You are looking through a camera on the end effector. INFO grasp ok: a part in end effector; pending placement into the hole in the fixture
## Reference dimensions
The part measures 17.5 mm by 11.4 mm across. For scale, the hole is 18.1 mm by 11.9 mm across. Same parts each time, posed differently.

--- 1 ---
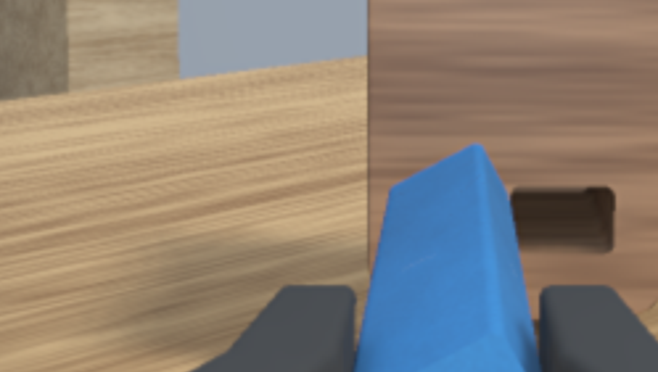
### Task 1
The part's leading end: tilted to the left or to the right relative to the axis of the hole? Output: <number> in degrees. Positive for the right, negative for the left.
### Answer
0.0
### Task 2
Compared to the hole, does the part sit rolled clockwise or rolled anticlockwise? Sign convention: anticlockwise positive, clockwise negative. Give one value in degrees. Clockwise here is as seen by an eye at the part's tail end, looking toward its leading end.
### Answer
28.2
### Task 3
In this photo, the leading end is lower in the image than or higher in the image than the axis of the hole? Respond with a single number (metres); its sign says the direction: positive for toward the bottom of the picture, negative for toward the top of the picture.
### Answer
-0.007

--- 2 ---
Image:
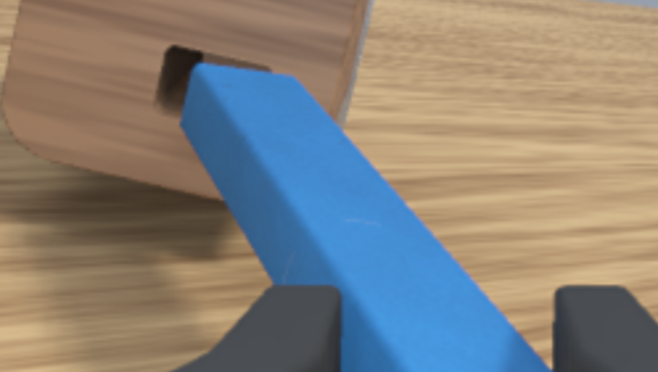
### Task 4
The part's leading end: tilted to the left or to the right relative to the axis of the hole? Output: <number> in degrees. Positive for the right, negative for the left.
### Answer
-22.4
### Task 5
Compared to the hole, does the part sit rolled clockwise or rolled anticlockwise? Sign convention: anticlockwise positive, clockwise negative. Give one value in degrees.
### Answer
-0.6
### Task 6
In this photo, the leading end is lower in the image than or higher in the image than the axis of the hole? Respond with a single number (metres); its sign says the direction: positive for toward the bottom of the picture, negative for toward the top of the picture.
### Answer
0.001

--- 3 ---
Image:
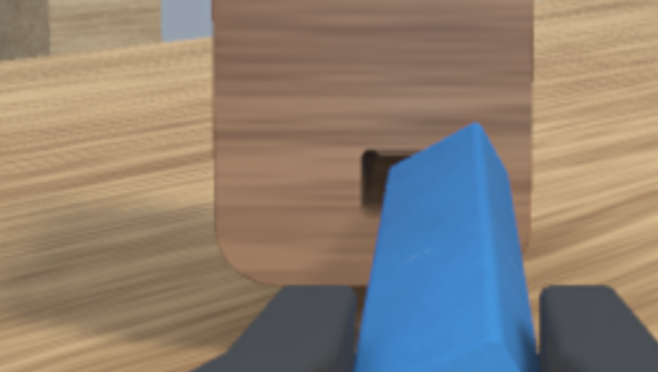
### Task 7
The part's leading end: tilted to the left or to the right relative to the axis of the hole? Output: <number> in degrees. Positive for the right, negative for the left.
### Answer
0.0
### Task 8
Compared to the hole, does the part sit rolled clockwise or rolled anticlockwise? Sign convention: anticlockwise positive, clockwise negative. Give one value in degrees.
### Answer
29.3
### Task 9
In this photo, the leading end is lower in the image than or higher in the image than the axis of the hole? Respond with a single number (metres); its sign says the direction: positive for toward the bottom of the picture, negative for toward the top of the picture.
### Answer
-0.002

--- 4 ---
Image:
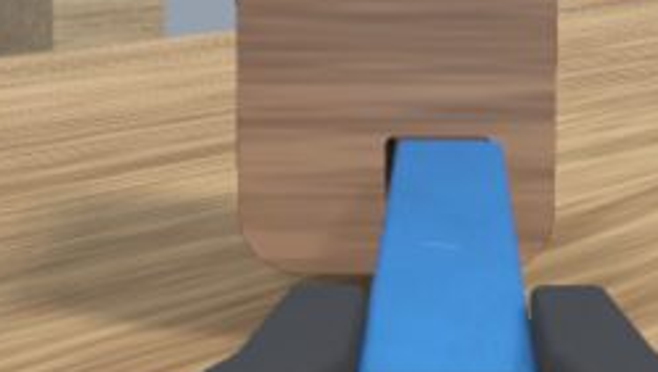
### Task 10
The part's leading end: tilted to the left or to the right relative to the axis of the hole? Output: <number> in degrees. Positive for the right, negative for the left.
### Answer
0.0
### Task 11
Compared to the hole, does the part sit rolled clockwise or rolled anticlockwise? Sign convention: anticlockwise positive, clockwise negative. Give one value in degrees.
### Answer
0.0
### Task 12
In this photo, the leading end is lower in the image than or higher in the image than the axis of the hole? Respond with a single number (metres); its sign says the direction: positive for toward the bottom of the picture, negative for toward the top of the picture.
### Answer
0.000

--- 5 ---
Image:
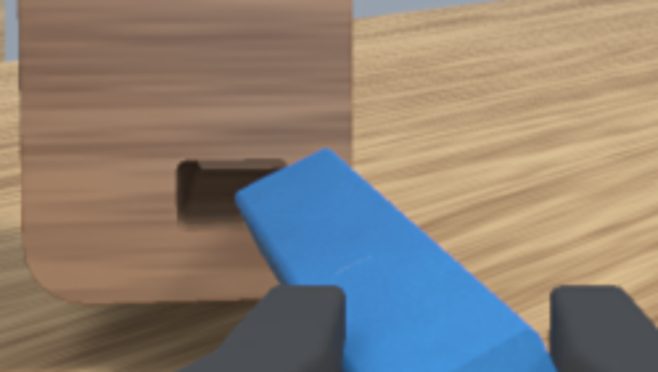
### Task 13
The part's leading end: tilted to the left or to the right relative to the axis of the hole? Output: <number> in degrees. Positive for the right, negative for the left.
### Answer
-10.6
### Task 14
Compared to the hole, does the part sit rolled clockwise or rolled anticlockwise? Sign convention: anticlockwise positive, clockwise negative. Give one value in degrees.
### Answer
24.2
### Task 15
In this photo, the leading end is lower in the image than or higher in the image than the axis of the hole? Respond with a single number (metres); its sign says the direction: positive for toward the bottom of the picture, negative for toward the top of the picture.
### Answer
0.000
